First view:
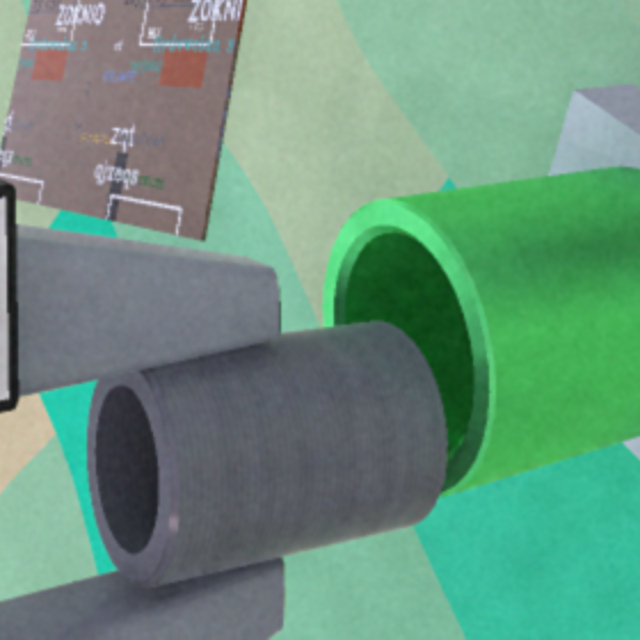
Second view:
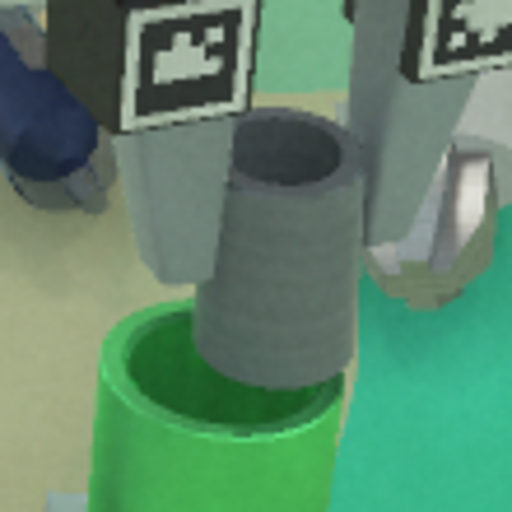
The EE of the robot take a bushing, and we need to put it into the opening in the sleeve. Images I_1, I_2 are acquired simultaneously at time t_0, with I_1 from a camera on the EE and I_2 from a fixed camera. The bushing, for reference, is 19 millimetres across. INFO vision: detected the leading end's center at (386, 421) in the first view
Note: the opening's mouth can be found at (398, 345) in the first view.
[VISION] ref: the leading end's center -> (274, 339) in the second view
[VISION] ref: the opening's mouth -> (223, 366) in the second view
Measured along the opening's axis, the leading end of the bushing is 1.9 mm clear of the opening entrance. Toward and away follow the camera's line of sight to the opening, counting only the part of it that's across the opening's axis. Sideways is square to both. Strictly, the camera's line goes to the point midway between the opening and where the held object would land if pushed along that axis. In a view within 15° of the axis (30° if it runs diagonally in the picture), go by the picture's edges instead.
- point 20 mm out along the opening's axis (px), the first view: (217, 384)
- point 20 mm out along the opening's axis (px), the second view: (238, 227)
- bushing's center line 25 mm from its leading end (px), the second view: (281, 168)
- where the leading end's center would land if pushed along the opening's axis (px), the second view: (273, 352)
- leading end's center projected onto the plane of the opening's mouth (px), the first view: (402, 417)
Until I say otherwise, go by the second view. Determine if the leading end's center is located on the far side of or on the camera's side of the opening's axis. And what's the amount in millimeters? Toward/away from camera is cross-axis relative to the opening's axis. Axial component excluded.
far side, 4.3 mm
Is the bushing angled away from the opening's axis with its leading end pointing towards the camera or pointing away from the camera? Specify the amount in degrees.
away, 2°
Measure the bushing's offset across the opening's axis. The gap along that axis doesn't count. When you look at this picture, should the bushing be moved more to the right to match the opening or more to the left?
left
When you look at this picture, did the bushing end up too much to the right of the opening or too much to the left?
right
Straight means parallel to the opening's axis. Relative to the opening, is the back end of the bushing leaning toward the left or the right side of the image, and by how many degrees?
Toward the left side, 3 degrees
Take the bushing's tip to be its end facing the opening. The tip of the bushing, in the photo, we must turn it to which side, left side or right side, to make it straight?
left
